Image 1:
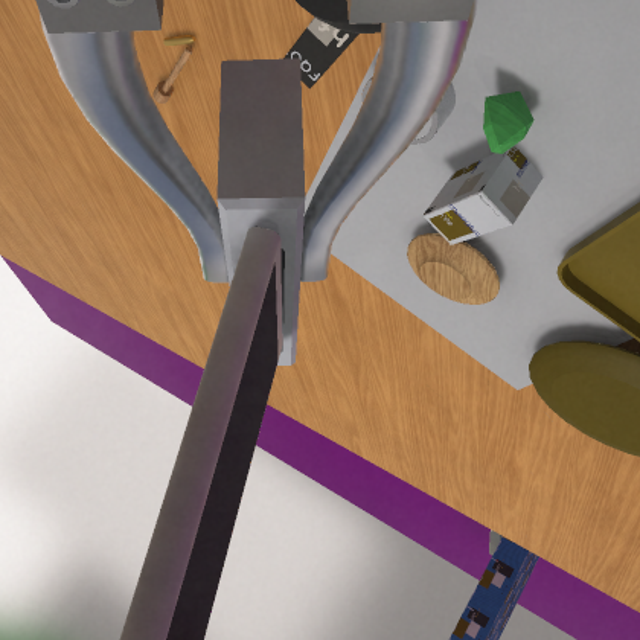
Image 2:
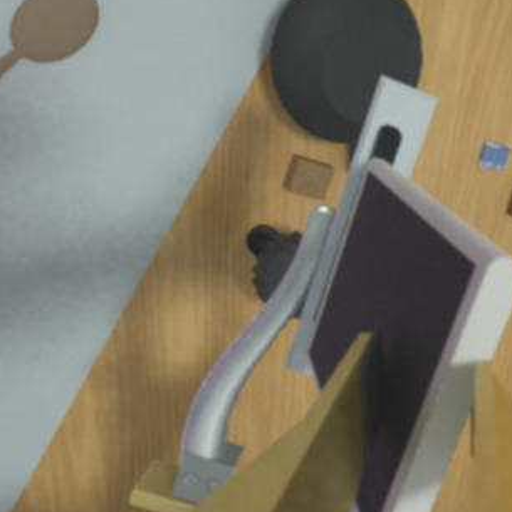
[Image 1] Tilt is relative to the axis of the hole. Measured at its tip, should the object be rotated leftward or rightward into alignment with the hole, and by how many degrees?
Leftward, 15°
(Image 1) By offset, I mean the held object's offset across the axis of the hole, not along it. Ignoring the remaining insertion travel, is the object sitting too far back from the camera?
No.
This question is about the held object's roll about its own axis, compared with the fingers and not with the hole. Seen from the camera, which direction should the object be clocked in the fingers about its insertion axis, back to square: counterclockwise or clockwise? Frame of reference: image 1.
counterclockwise
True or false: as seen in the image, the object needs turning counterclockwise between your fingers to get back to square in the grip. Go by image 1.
True
